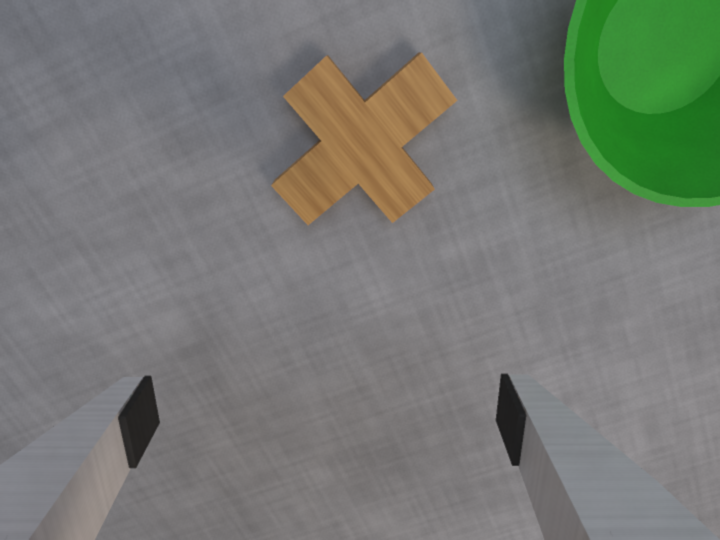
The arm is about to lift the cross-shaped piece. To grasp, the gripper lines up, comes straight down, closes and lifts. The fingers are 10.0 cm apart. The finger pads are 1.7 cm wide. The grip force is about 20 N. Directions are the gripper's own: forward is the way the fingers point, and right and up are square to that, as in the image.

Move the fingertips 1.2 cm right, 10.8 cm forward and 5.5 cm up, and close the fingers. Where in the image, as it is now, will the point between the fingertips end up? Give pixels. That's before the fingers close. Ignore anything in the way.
(363, 144)

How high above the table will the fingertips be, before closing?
0.7 cm

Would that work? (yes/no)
yes

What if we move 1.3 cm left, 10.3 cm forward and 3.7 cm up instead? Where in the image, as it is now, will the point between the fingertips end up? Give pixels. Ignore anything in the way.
(309, 188)

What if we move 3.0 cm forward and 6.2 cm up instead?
(326, 164)

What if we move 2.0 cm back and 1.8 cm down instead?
(325, 497)

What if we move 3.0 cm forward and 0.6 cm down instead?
(332, 360)

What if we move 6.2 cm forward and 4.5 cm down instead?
(336, 397)

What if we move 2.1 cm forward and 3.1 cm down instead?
(332, 436)

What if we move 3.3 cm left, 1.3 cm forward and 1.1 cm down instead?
(228, 402)
